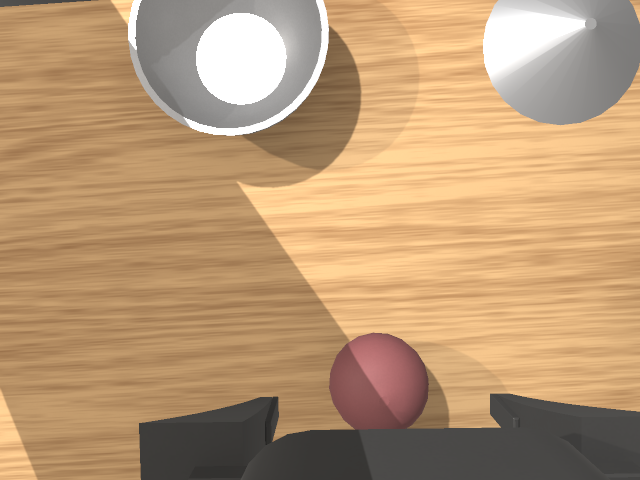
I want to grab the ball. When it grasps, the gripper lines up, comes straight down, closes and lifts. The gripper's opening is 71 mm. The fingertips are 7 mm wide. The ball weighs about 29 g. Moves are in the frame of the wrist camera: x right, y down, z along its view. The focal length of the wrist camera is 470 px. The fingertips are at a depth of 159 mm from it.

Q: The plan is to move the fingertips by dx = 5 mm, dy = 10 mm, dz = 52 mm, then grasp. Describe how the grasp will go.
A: It's held firmly, and lifts cleanly.

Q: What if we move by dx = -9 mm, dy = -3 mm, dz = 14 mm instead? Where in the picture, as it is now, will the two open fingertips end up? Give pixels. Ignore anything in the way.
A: (258, 385) and (451, 382)

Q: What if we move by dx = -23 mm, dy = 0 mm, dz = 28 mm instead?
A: (227, 381) and (406, 378)
